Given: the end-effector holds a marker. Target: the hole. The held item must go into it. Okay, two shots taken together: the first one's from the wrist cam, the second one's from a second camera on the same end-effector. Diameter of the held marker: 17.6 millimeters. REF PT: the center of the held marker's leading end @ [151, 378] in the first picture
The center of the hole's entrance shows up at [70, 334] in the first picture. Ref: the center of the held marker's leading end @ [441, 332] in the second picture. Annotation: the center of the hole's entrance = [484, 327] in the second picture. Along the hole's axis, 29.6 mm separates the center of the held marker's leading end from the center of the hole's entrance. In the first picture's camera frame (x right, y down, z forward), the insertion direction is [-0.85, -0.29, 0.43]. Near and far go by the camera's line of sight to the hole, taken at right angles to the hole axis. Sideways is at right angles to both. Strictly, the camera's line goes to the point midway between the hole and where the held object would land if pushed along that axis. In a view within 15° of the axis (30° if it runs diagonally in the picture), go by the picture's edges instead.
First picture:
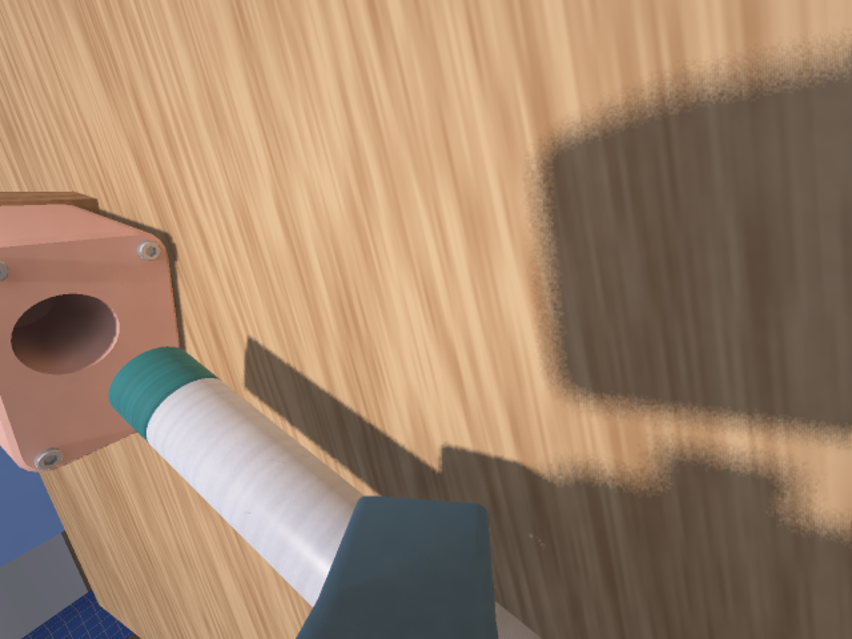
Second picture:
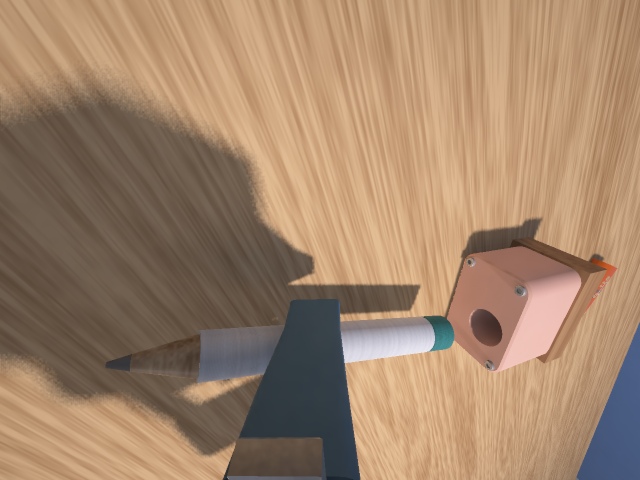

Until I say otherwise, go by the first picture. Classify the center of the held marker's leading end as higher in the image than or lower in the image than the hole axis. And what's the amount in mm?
lower, 3 mm

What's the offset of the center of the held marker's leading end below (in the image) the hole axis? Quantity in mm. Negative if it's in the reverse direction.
3

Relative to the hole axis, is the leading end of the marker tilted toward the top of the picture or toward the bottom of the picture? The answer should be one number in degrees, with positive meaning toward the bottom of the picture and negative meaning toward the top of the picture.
-10

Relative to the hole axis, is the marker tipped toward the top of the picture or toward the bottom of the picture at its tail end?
down

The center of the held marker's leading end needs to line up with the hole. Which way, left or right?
left

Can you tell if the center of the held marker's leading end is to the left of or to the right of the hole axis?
right
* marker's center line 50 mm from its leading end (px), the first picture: [308, 518]
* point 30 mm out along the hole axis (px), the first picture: [134, 377]
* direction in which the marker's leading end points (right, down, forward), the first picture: [-0.82, -0.45, 0.35]
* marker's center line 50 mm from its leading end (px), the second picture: [365, 339]
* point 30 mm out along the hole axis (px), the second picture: [445, 339]
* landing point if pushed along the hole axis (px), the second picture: [480, 320]
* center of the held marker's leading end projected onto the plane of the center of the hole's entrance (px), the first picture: [88, 337]

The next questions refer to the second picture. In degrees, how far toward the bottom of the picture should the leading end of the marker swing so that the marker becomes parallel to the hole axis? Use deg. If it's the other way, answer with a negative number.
-7

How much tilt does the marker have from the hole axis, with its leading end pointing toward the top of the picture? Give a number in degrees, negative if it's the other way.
-7
